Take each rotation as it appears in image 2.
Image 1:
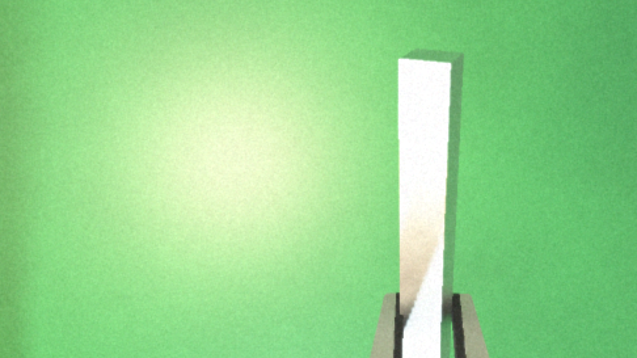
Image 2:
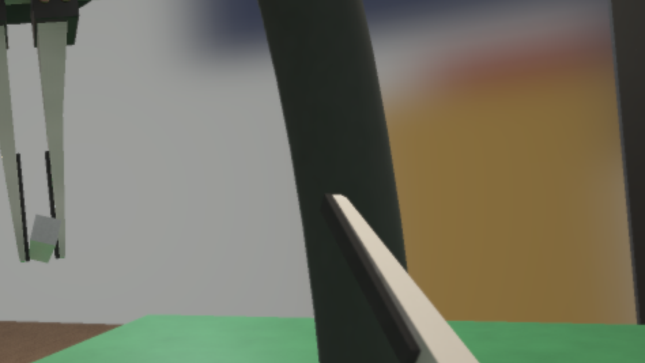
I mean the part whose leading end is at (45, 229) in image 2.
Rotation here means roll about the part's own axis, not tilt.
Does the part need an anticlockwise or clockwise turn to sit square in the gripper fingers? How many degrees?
Anticlockwise, 18 deg
